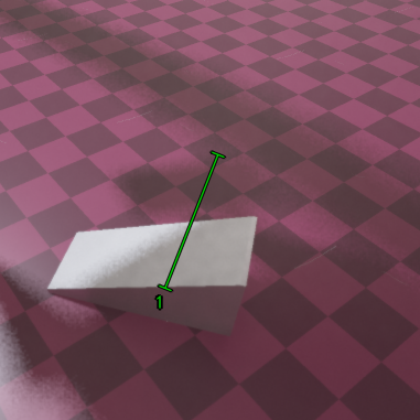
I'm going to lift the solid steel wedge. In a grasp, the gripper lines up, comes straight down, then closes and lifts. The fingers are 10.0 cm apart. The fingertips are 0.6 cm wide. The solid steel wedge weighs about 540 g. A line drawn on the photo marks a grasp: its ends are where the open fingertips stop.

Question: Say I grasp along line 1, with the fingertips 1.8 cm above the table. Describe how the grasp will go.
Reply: A finger hits the solid steel wedge on the way in.
